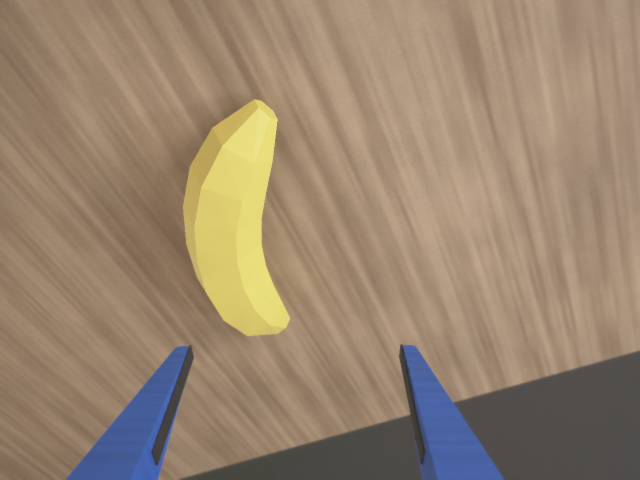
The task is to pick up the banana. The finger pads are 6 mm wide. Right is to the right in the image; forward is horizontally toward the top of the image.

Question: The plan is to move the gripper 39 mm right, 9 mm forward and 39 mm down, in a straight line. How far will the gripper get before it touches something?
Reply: All the way

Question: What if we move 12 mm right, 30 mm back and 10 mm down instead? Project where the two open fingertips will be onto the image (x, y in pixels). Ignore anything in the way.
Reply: (241, 387) and (419, 386)

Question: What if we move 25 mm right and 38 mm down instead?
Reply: (276, 282) and (445, 281)
